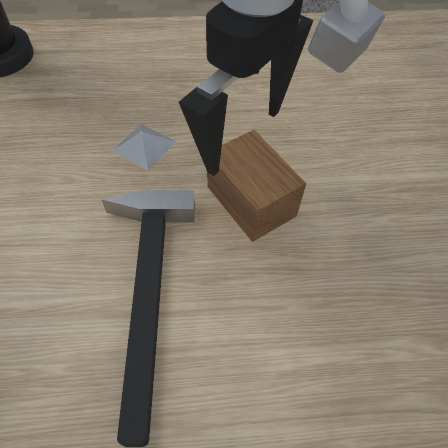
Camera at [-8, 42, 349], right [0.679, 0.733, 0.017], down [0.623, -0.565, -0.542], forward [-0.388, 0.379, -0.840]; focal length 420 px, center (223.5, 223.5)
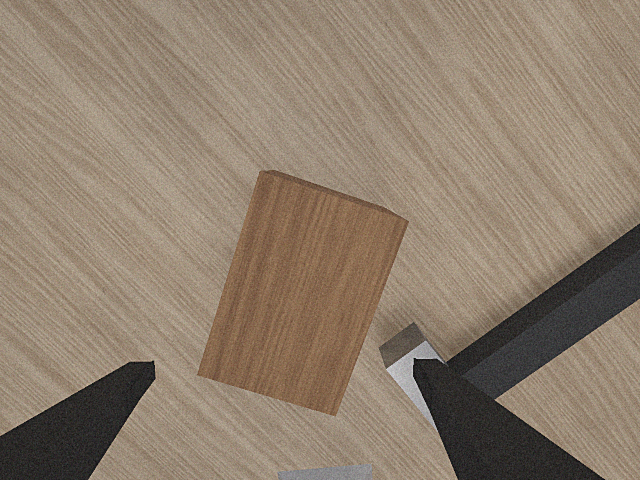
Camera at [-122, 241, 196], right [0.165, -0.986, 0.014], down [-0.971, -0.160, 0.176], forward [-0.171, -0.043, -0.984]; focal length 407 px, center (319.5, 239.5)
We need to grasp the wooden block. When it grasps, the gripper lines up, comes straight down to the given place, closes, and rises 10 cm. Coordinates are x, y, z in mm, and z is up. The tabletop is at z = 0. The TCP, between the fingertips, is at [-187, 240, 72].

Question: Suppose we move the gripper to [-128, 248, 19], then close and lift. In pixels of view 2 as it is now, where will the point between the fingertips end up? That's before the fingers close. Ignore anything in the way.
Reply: [296, 179]

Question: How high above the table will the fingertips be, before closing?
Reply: 19 mm

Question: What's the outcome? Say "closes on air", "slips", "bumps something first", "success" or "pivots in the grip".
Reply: slips

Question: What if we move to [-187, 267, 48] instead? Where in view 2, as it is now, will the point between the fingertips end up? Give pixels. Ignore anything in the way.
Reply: [220, 327]

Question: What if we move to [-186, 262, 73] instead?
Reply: [217, 357]
